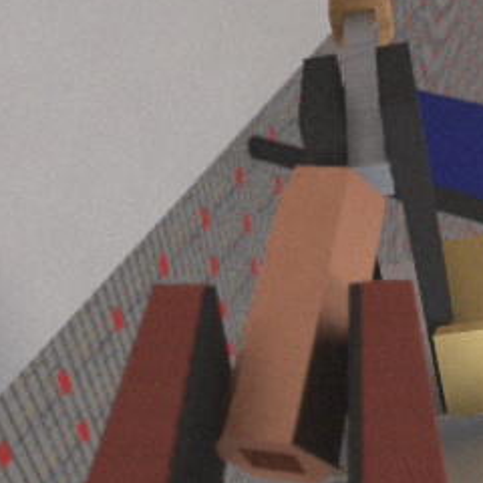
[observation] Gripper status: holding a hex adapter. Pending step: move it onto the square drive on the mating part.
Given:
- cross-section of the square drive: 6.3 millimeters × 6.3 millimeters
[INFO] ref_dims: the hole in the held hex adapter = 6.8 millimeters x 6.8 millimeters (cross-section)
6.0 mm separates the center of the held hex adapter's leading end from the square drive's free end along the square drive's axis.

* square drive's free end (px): (370, 181)
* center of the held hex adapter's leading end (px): (333, 194)
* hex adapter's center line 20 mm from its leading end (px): (303, 325)
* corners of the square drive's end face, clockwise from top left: (345, 168), (388, 162), (394, 194), (353, 200)
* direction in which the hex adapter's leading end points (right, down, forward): [0.18, -0.75, 0.64]
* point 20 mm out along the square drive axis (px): (376, 284)
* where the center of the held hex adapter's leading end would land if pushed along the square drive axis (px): (333, 166)

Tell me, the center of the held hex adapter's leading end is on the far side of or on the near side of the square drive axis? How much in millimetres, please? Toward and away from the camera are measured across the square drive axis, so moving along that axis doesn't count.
near side, 3.1 mm

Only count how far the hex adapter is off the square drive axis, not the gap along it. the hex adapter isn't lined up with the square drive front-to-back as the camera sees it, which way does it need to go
back, away from the camera

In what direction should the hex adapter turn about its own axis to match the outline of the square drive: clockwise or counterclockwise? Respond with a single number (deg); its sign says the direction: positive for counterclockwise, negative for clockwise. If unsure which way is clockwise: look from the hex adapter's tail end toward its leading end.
1

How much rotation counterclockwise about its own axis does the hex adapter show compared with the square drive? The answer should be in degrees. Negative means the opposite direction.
-1

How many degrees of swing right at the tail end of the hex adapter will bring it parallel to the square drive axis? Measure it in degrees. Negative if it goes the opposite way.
11

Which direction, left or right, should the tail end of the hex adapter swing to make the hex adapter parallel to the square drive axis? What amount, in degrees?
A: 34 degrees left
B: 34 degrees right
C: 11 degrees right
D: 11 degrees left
C

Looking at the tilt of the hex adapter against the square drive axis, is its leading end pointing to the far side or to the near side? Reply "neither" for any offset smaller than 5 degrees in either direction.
near side

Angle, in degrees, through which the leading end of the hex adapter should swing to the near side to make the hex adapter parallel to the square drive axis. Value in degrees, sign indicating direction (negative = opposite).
-13
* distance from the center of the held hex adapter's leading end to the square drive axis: 6.3 mm
